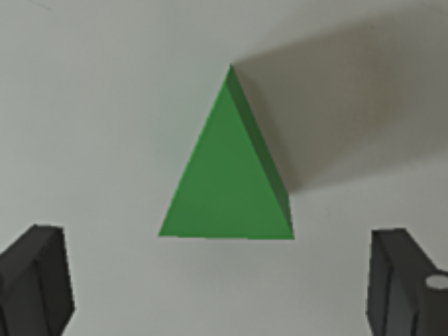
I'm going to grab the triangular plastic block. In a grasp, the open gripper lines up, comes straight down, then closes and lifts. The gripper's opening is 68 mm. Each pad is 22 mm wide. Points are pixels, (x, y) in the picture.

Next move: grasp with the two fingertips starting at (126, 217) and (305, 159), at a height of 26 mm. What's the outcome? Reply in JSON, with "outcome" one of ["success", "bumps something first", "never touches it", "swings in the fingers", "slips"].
{"outcome": "success"}
